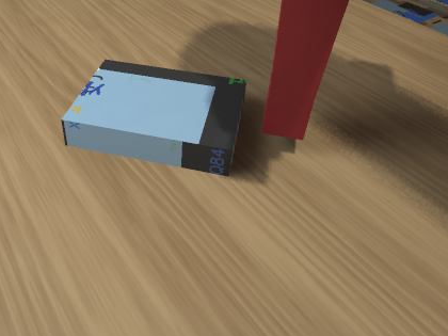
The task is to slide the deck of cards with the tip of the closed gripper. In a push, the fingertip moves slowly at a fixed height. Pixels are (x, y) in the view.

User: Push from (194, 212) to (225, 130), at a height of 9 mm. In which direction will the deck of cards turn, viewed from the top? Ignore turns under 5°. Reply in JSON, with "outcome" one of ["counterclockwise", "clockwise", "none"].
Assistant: {"outcome": "counterclockwise"}

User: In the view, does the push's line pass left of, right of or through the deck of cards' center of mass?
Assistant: Right of it

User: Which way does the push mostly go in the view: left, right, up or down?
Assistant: up
